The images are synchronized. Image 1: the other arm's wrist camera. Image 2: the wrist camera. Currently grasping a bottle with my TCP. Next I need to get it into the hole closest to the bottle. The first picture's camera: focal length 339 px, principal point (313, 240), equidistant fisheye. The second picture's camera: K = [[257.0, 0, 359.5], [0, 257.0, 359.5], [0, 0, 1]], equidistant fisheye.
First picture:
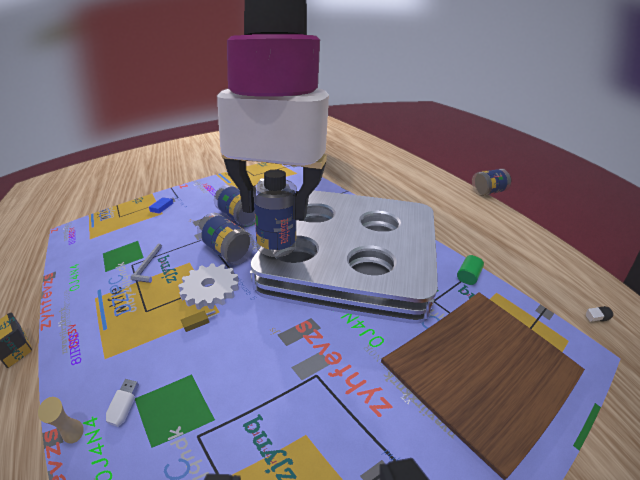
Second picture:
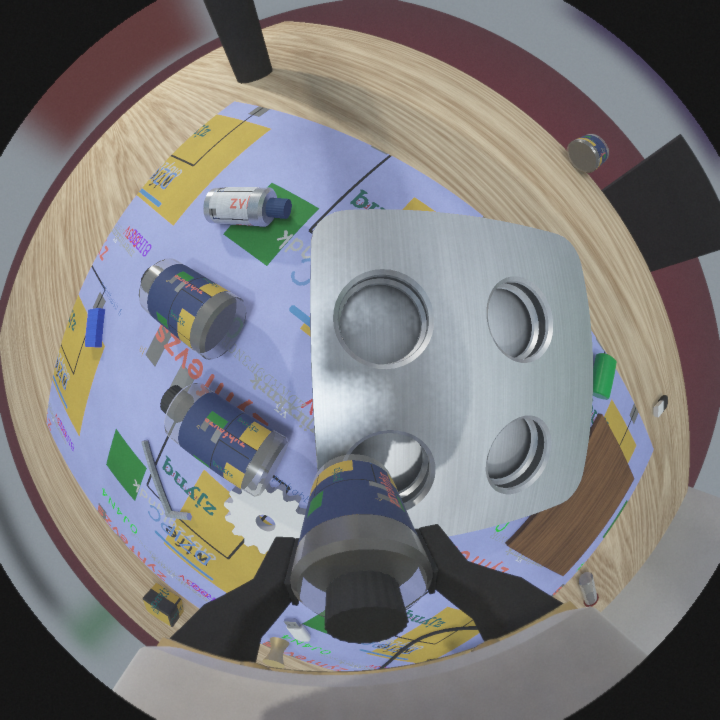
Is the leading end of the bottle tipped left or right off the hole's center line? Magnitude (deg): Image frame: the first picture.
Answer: 2.9° left
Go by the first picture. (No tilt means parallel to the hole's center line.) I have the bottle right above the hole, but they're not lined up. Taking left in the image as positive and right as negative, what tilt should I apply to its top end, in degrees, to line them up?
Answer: 2.9°
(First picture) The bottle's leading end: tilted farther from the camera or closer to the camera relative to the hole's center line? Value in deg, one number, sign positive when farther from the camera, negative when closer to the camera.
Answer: 1.0
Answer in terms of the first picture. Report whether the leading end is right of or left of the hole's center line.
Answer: left
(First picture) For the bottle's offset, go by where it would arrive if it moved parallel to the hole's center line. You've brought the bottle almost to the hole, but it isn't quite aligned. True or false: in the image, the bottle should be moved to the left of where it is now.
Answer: False
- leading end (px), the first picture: (276, 246)
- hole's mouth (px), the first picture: (295, 248)
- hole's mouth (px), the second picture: (388, 475)
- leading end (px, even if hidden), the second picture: (353, 489)
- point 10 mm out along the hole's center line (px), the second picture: (391, 485)
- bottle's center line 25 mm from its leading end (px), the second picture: (355, 517)
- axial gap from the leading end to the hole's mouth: 3 mm
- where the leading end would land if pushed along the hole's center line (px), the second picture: (353, 486)
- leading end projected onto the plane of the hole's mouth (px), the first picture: (276, 248)
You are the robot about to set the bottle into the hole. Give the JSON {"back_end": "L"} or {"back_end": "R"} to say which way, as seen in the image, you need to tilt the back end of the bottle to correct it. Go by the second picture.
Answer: {"back_end": "L"}
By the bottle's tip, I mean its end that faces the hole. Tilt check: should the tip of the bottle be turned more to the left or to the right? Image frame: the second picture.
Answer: right
